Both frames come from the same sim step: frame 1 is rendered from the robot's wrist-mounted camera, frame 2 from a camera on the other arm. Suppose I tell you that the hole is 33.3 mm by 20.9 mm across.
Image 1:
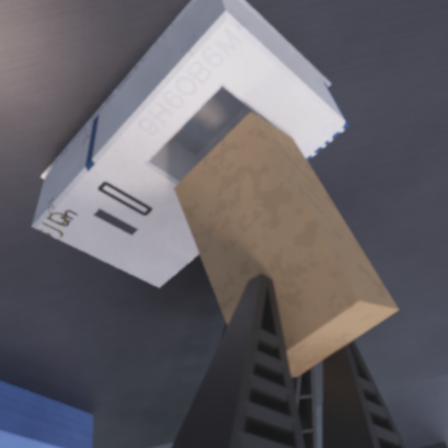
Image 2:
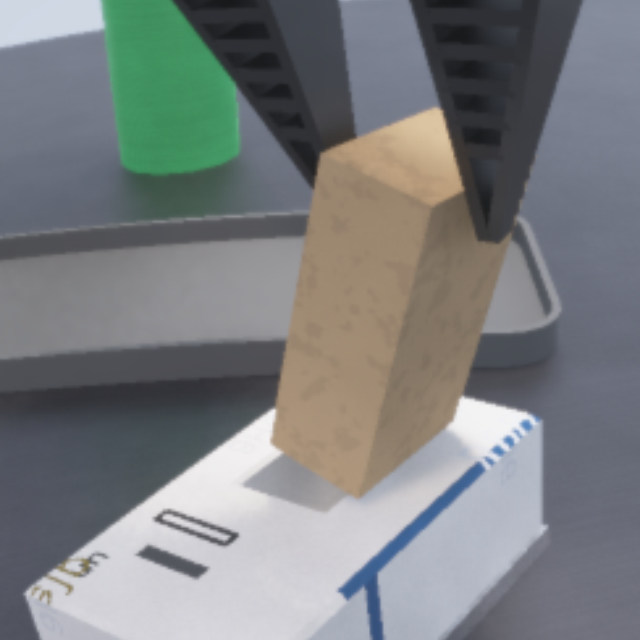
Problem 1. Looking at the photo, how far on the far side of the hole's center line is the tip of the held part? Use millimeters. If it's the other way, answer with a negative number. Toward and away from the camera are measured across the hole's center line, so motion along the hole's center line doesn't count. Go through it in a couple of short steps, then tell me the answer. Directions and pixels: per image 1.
Image 1: leading end at x=233, y=162, hole at x=210, y=146
Image 2: leading end at x=365, y=432, hole at x=332, y=453
Let g be the gap along the axis, d the offset away from image 1's camera, and s the offset to the right in image 1
s ≈ 6.0 mm
In image 1 it looks 5.8 mm out along the axis: 0.56 g + 0.83 d - 0.03 s = 5.8
In image 2 it looks 3.3 mm out along the axis: 0.86 g - 0.5 d + 0.1 s = 3.3
Solving: g = 5.3 mm, d = 3.7 mm
Final answer: 3.7
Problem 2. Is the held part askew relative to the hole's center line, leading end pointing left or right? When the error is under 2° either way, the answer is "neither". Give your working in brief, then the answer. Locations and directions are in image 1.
Leading end at x=233, y=162
50 mm back along its center line: x=306, y=307
If it were straight, that would be at x=260, y=293
The difference has a component of 45.3 px right
At about 4.28 px/mm, that's 45.3 / 4.28 = 10.6 mm
Its back end leans asin(10.6 / 50) = 12° that way, so its leading end points left
Final answer: Left
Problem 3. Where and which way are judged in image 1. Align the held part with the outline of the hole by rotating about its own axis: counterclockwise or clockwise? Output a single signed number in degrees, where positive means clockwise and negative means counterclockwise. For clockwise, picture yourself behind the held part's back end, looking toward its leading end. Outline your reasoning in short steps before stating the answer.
Across its leading end, its midline runs from x=197, y=196 to x=273, y=125
Matched to the hole, that would run from x=197, y=196 to x=273, y=125
So it's rolled about 0°
Final answer: 0
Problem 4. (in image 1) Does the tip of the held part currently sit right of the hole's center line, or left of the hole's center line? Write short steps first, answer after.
Leading end at x=233, y=162, hole at x=210, y=146
Gap along the axis ≈ 5.2 mm
Pushed straight in, it lands at x=231, y=152
Its miss has a component of 19.8 px right
Scale that way ≈ 3.29 px/mm
Offset = 19.8 / 3.29 = 6.0 mm
Final answer: Right
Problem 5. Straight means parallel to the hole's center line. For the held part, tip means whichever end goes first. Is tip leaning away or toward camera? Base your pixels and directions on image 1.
toward
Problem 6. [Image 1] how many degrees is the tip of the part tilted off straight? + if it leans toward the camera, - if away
+14°
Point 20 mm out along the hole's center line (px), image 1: x=216, y=187
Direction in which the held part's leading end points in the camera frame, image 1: [-0.36, -0.75, 0.55]
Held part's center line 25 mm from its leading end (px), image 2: x=390, y=325
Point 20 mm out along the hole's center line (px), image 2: x=321, y=362
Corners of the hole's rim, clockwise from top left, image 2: x=237, y=481, x=340, y=405, x=423, y=427, x=324, y=509
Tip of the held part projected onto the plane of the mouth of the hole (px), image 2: x=367, y=455
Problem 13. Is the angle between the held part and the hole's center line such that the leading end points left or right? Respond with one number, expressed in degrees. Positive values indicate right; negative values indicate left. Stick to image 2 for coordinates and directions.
-15
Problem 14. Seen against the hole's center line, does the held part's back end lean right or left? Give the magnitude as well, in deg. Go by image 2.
Right, 15°
